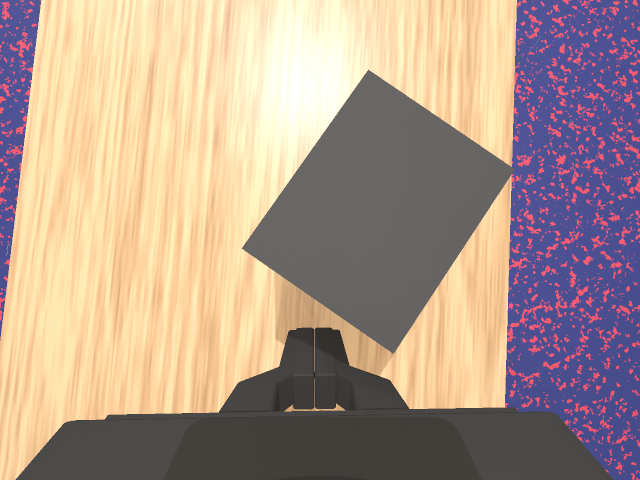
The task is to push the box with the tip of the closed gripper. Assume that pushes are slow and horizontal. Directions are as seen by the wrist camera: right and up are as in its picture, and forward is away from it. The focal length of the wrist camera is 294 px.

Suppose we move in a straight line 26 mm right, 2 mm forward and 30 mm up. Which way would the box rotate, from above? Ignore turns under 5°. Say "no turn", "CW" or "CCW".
CCW
